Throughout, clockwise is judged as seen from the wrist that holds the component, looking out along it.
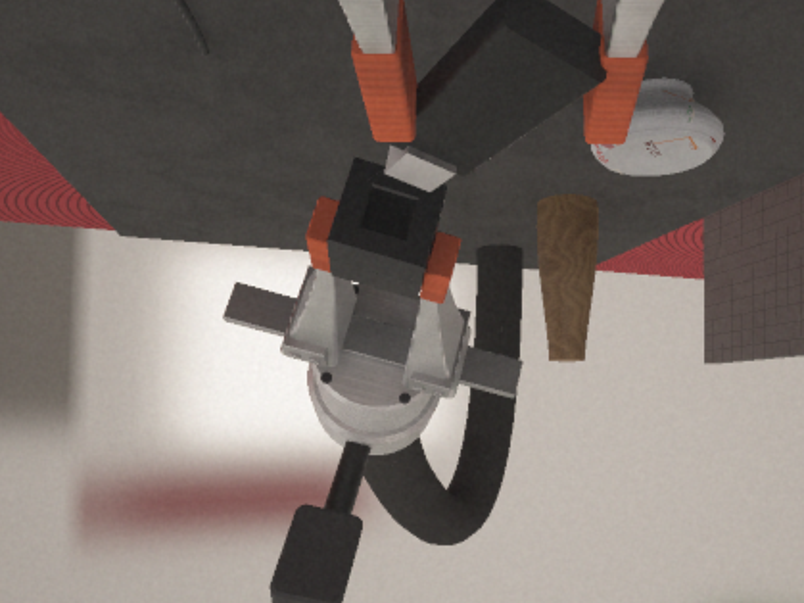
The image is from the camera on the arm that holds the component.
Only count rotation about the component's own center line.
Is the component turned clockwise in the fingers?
Yes

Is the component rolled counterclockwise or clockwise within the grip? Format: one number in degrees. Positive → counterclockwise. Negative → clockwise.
-11
